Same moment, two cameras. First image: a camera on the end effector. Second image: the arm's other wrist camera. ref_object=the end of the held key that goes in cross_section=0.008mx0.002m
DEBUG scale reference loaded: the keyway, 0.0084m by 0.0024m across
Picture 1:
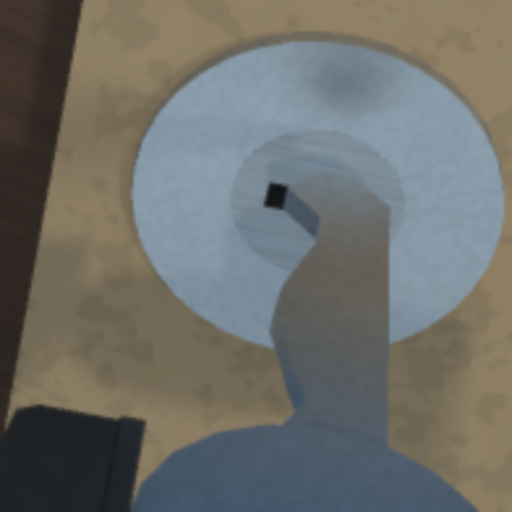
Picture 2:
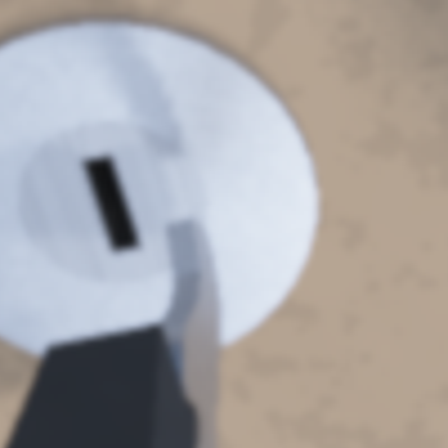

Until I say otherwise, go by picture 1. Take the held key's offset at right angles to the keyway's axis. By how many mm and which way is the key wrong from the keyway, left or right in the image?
1 mm right
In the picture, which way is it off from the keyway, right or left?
right
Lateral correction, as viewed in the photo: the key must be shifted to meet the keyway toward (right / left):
Left
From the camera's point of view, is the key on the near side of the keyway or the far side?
The near side.
